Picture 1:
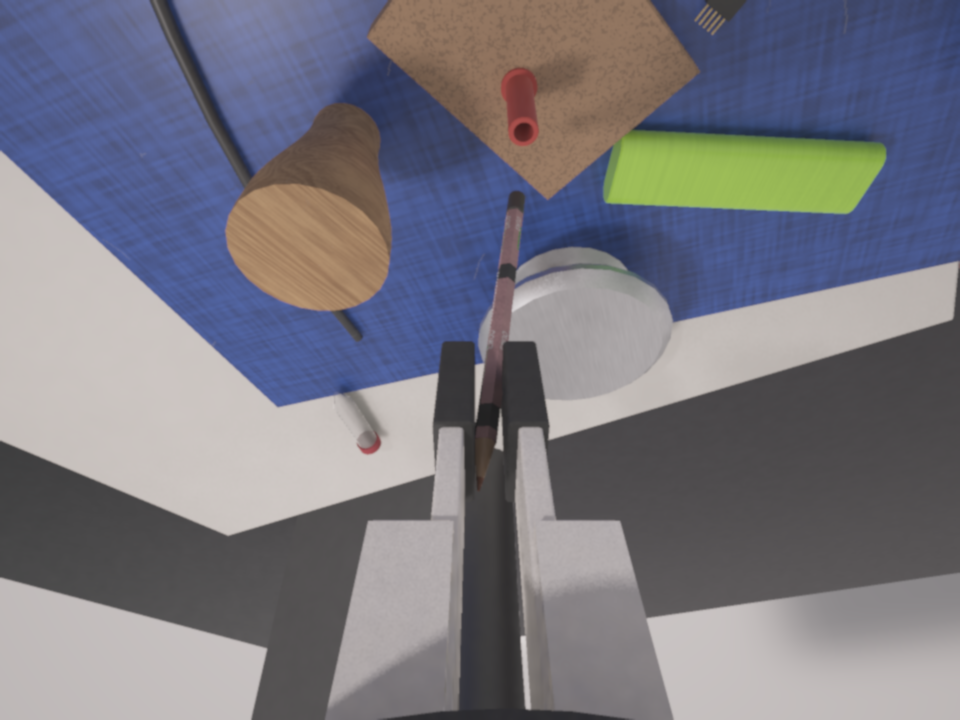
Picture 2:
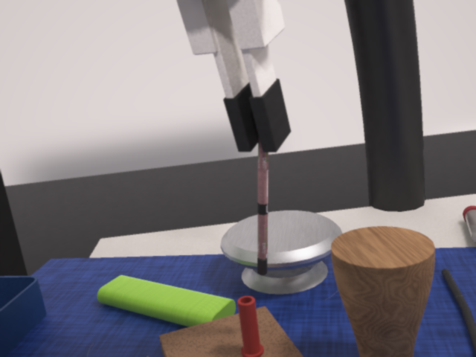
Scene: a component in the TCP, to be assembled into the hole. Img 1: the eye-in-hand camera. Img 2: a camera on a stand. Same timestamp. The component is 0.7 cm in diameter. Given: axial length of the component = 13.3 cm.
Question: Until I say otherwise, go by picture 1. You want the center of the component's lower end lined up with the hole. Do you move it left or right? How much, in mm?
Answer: Right, 4.9 mm

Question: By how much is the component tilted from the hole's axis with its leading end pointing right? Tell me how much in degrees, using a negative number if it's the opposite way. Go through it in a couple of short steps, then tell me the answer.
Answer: Leading end at (517, 196)
50 mm back along its center line: (506, 277)
If it were straight, that would be at (523, 277)
The difference has a component of 16.7 px left
At about 2.83 px/mm, that's 16.7 / 2.83 = 5.9 mm
Its rear end leans asin(5.9 / 50) = 7° that way, so its leading end points right
=> 7

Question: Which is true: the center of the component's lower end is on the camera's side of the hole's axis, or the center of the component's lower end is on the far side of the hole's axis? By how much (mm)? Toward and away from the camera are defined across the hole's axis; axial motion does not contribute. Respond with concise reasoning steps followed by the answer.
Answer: Picture 1: leading end at (517, 196), hole at (523, 132)
Picture 2: leading end at (262, 273), hole at (246, 300)
Let g be the gap along the axis, d the offset away from picture 1's camera, and s the offset to the right in picture 1
s ≈ -4.9 mm
In picture 1 it looks 23.9 mm out along the axis: 0.46 g + 0.89 d + 0.02 s = 23.9
In picture 2 it looks 16.6 mm out along the axis: 0.87 g + 0.45 d + 0.2 s = 16.6
Solving: g = 8.5 mm, d = 22.5 mm
=> Far side, 22.5 mm
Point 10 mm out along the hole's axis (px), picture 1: (525, 145)
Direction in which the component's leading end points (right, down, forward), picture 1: [0.12, -0.76, 0.64]
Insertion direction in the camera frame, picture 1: [0.00, -0.77, 0.64]
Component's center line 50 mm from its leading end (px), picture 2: (262, 208)
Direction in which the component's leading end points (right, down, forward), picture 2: [0.01, 0.95, 0.33]
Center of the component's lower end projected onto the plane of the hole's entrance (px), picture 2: (263, 284)
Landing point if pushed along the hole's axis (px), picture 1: (516, 185)

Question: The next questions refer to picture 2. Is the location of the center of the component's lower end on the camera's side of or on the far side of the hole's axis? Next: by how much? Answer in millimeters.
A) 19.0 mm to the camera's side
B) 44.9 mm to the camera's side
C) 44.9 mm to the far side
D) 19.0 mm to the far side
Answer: D

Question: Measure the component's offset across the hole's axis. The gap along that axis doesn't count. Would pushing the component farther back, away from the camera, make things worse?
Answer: Yes

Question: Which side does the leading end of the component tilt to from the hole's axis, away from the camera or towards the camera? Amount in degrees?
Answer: Away, 3 deg
